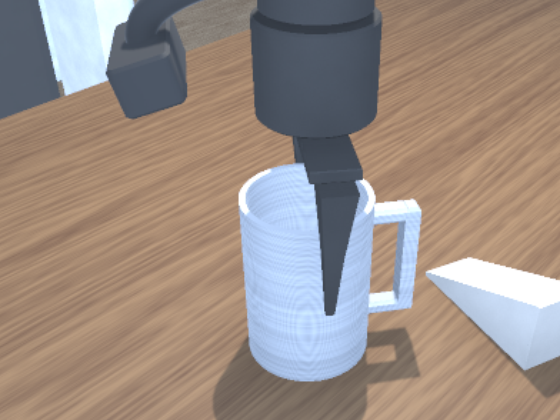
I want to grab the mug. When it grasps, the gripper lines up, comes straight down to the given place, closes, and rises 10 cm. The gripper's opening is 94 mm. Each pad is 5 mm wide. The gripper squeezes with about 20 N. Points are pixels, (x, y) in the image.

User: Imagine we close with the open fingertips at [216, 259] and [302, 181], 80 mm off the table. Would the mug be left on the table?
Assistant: Yes.
